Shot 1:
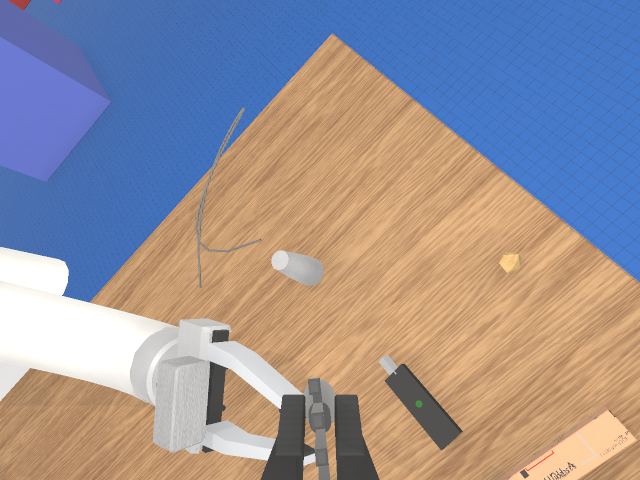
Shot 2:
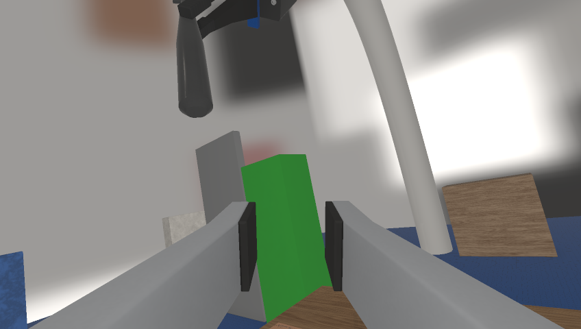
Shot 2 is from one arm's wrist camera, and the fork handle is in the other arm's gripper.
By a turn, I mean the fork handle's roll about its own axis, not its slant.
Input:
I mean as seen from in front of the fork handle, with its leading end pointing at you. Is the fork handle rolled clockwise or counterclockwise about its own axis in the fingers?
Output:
clockwise

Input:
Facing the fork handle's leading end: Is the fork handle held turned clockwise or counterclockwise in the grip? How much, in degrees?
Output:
clockwise, 6 degrees
